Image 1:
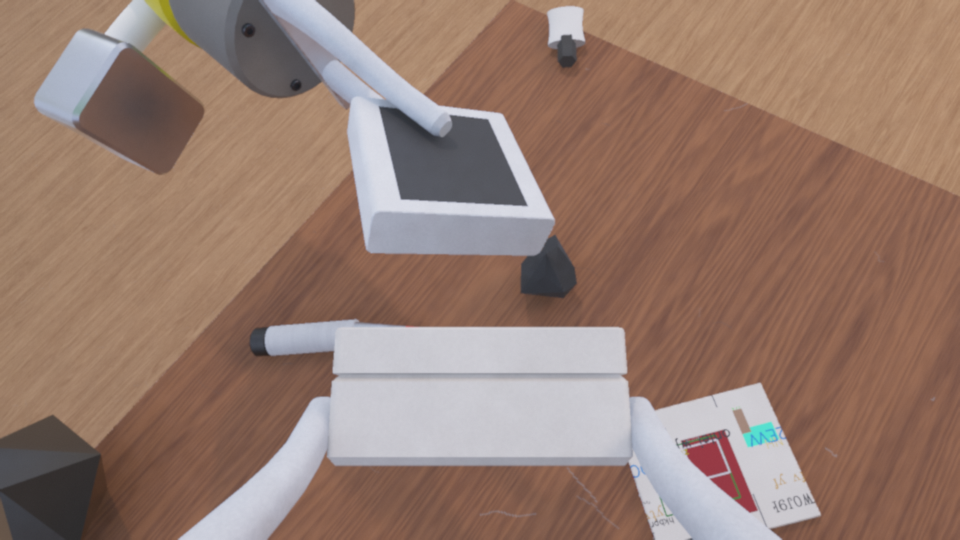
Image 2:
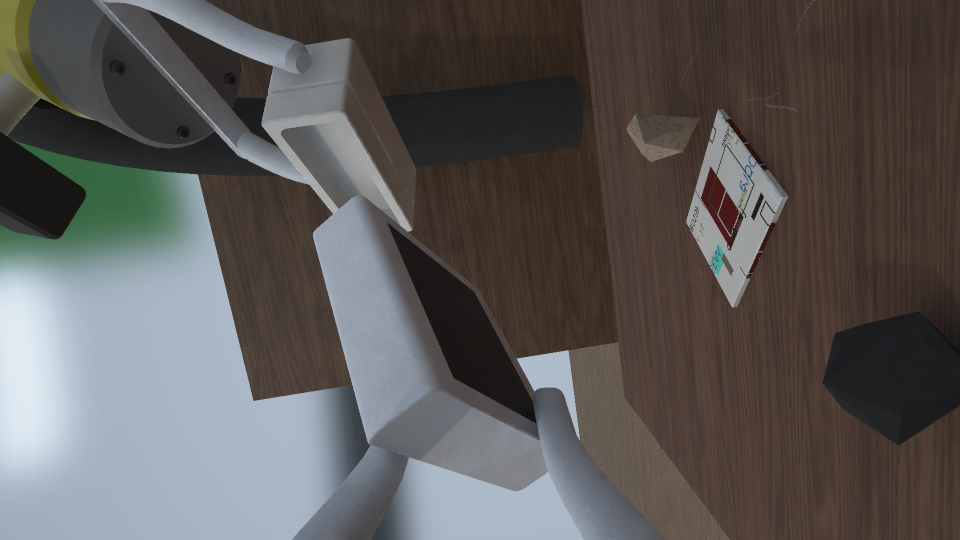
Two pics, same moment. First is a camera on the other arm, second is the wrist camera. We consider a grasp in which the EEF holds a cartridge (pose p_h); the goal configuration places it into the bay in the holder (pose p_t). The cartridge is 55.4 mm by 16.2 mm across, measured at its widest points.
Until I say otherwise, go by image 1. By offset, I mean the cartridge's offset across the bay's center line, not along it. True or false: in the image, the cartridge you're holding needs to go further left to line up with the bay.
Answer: False
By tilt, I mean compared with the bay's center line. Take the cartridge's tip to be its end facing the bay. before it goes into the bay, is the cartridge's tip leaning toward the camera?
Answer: yes
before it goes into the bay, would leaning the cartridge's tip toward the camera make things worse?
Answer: yes
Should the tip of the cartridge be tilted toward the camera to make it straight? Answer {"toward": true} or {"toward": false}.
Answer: {"toward": false}
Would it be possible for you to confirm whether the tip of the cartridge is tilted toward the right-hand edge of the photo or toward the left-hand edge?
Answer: It is tilted toward the right-hand edge.
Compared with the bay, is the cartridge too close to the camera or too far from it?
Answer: Too far
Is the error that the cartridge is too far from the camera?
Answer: Yes
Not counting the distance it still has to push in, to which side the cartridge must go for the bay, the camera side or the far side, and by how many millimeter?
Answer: To the camera side, 21.8 mm.
